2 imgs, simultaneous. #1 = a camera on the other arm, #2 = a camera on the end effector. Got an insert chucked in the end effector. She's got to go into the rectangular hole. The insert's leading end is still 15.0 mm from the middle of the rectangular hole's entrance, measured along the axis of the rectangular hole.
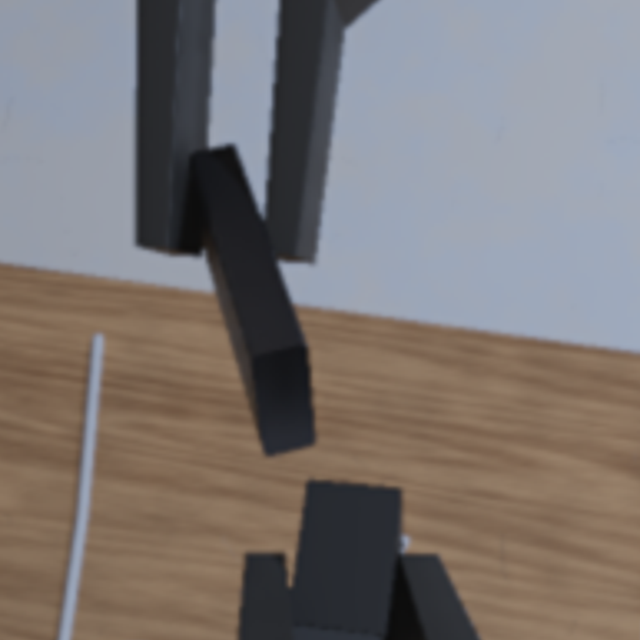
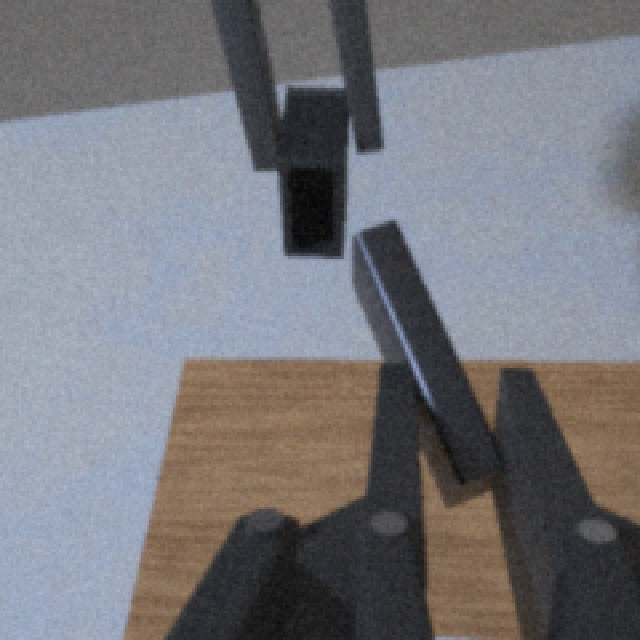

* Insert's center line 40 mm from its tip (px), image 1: (230, 236)
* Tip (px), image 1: (285, 403)
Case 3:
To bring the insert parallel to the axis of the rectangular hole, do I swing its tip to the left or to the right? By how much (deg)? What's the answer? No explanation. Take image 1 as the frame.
Left, 21 deg
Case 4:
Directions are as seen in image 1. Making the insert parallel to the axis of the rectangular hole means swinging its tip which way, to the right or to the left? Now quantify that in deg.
Left, 21 deg
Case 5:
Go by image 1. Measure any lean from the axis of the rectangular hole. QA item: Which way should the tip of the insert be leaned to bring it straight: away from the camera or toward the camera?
The tip should be leaned 20° away from the camera.
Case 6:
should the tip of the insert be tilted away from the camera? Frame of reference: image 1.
yes
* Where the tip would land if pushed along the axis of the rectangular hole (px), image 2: (374, 201)
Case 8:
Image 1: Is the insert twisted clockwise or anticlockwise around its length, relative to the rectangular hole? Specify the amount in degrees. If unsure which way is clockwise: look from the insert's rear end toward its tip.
Anticlockwise, 3 deg
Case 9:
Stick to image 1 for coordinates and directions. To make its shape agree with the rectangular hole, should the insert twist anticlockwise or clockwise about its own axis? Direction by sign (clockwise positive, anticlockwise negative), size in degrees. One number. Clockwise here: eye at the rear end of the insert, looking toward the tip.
+3
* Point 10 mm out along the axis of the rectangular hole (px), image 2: (308, 247)
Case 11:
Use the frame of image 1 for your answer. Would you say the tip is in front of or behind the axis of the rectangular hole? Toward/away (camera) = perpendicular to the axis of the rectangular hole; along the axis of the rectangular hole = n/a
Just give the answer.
In front
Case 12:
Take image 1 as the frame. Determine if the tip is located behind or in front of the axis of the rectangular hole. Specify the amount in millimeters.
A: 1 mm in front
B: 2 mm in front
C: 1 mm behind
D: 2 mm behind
B
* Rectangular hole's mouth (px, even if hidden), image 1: (359, 513)
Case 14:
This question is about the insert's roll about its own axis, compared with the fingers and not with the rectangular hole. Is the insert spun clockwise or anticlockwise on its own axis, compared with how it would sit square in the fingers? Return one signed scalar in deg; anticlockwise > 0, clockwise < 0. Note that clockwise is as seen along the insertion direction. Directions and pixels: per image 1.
0
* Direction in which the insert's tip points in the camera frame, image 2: [-0.37, -0.87, 0.34]
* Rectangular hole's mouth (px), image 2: (312, 212)
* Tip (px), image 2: (373, 255)
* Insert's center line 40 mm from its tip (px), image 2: (455, 442)
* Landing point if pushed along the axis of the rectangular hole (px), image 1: (271, 496)
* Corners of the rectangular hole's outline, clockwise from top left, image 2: (287, 167), (334, 168), (334, 253), (292, 251)
